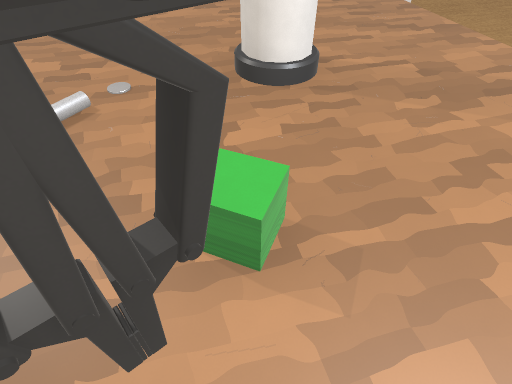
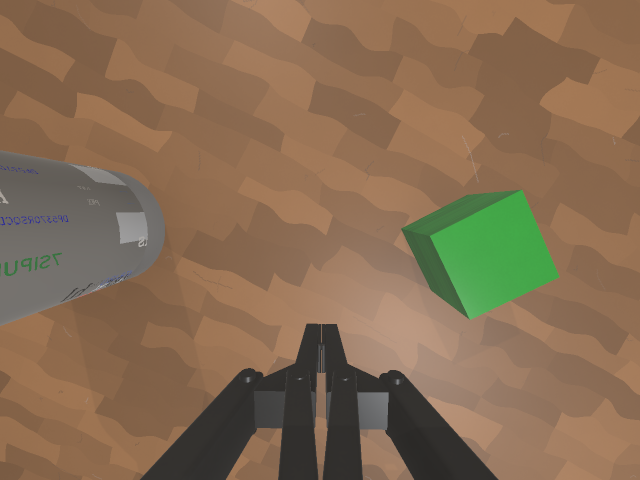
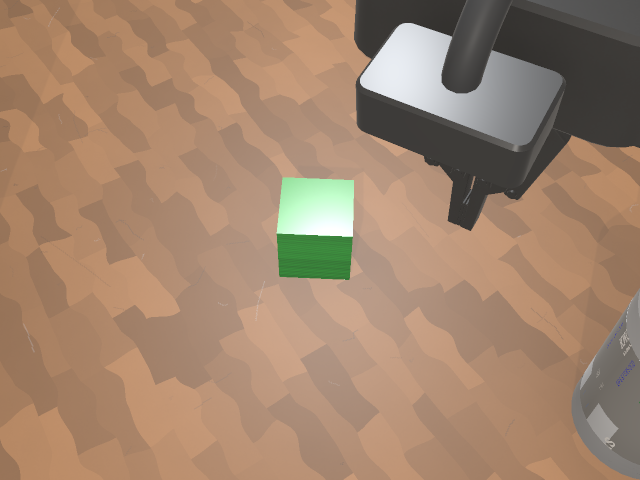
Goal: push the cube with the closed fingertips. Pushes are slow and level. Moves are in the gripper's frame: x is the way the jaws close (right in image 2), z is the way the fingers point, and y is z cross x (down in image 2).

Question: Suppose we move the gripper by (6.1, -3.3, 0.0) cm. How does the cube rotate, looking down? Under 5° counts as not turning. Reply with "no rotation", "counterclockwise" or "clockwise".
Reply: no rotation

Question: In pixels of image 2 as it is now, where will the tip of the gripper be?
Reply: (463, 265)

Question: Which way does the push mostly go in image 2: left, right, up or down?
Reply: right

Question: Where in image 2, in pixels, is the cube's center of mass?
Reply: (468, 249)

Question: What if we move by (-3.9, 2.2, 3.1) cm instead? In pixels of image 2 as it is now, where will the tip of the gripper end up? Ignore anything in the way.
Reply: (254, 345)

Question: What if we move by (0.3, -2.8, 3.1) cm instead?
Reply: (327, 261)
